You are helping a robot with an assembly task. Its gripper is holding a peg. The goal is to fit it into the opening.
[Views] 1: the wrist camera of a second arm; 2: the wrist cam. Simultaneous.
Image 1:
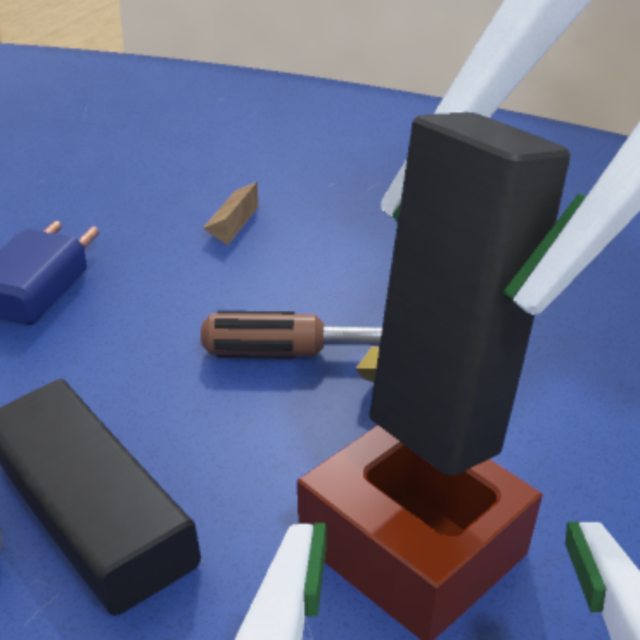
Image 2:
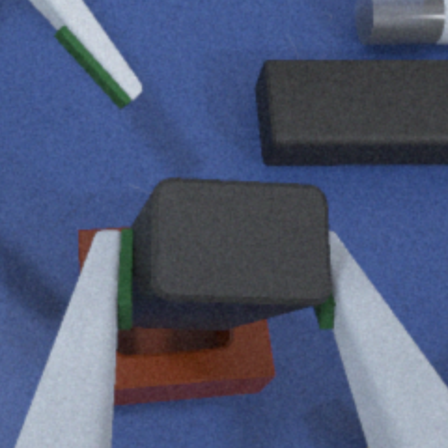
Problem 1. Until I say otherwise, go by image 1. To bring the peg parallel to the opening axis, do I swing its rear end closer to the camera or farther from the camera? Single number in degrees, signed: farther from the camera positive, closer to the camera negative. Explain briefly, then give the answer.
If it were straight, the peg would be seen about 46° from end-on
It's seen about 56° from end-on
Its rear end leans 56 - 46 = 10° farther from the camera, so its tip points closer to the camera
Answer: -10
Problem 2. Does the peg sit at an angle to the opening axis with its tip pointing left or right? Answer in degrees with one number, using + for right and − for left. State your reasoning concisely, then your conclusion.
Tip at (434, 435)
50 mm back along its center line: (471, 241)
If it were straight, that would be at (453, 257)
The difference has a component of 16.4 px right
At about 4.82 px/mm, that's 16.4 / 4.82 = 3.4 mm
Its rear end leans asin(3.4 / 50) = 4° that way, so its tip points left
Answer: -4
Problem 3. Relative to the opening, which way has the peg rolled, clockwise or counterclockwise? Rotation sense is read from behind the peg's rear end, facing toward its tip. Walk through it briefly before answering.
Across its tip, its midline runs from (395, 408) to (475, 465)
Matched to the opening, that would run from (392, 409) to (479, 463)
So it's rolled about 5° clockwise
Answer: clockwise
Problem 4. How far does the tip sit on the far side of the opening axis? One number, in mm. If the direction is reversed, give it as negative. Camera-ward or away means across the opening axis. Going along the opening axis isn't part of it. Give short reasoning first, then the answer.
Image 1: tip at (434, 435), opening at (431, 483)
Image 2: tip at (174, 286), opening at (169, 310)
Let g be the gap along the axis, d the offset away from image 1's camera, and s the offset to the right in image 1
s ≈ -0.7 mm
In image 1 it looks 11.5 mm out along the axis: 0.68 g + 0.73 d = 11.5
In image 2 it looks -0.4 mm across the axis (right is positive): 0.86 d - 0.51 s = -0.4
Solving: g = 17.9 mm, d = -0.9 mm
Answer: -0.9
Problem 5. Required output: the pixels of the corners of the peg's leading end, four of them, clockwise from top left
(368, 418), (421, 398), (501, 452), (448, 478)
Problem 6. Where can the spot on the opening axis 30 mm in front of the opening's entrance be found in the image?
(442, 395)
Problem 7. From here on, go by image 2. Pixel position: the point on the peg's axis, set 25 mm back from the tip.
(191, 274)
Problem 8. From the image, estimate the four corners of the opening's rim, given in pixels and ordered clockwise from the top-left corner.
(107, 275), (221, 266), (232, 346), (113, 355)
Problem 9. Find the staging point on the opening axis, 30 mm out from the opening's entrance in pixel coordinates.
(179, 276)
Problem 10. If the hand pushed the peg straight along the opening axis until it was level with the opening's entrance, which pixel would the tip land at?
(168, 305)
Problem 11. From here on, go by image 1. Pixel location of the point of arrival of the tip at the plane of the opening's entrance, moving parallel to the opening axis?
(428, 486)
